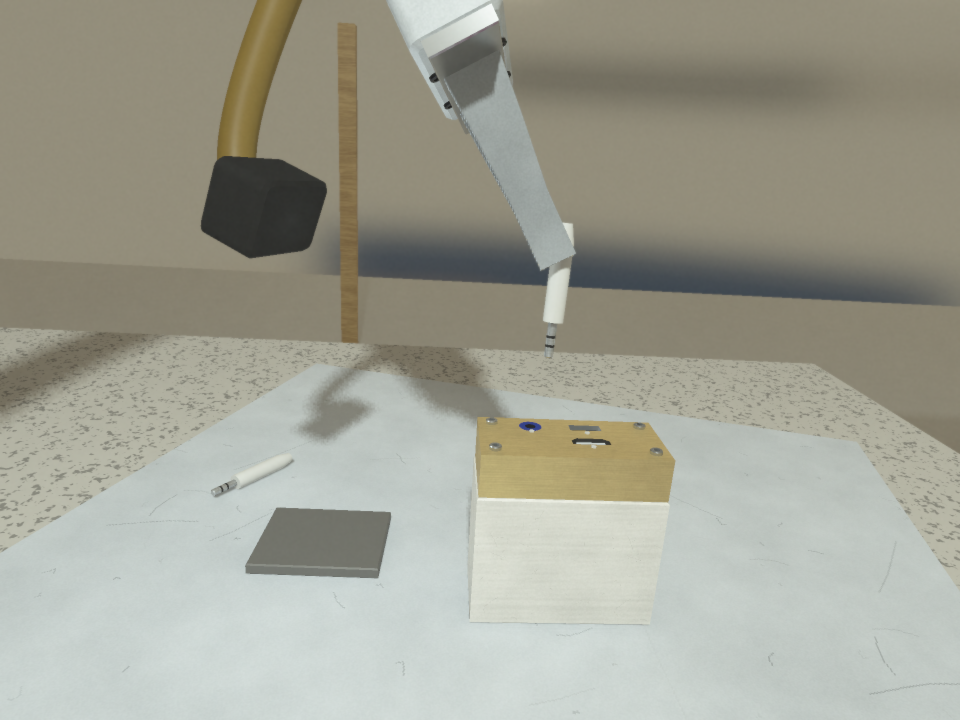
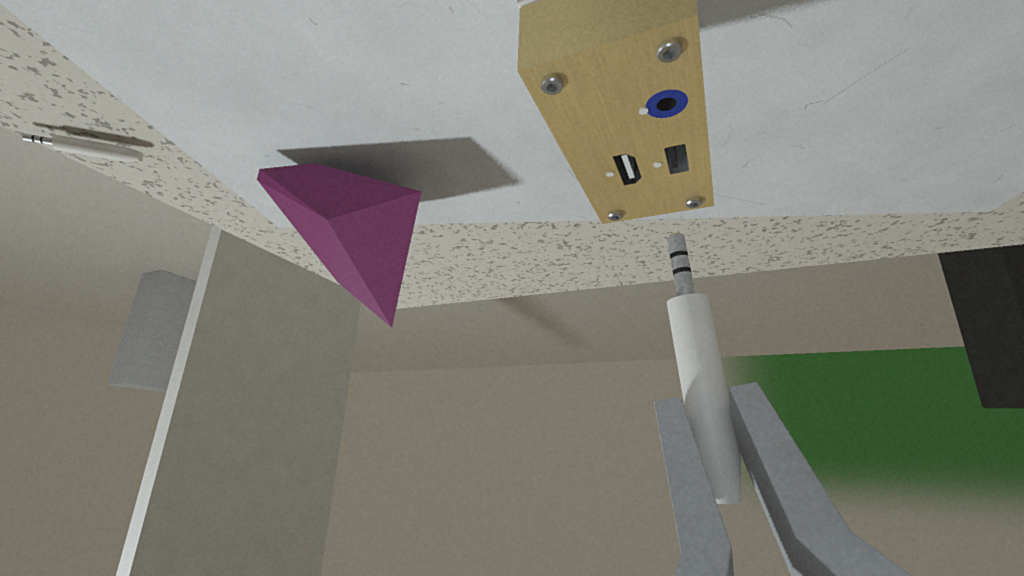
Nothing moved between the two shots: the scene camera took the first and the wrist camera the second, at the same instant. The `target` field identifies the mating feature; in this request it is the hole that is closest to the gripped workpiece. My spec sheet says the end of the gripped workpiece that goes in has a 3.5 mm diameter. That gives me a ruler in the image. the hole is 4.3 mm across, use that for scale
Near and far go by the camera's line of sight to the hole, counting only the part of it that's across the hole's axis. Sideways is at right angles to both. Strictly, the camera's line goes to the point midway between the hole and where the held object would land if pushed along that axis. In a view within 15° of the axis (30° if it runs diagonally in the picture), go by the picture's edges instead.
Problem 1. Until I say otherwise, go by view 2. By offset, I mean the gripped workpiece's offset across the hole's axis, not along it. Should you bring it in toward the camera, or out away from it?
In toward the camera

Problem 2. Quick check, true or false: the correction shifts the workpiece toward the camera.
True

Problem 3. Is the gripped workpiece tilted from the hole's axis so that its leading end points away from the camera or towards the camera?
Towards

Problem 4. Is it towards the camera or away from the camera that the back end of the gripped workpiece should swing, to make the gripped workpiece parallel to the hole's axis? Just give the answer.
Towards

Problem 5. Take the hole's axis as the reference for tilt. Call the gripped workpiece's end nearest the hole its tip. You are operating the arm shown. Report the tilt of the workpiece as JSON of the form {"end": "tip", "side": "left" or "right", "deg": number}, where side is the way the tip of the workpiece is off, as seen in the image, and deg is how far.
{"end": "tip", "side": "left", "deg": 4.8}
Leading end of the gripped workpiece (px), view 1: (548, 357)
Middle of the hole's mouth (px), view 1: (530, 426)
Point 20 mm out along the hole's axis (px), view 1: (534, 379)
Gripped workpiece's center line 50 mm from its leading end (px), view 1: (565, 224)
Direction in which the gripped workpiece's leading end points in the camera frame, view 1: [-0.11, 0.97, 0.24]
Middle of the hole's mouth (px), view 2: (666, 104)
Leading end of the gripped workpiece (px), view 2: (675, 235)
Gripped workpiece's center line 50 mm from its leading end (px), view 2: (724, 498)
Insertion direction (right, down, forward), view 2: [0.03, -0.94, 0.34]
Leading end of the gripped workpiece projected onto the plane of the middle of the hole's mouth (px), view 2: (664, 118)
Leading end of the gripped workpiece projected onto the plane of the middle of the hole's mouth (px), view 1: (541, 427)
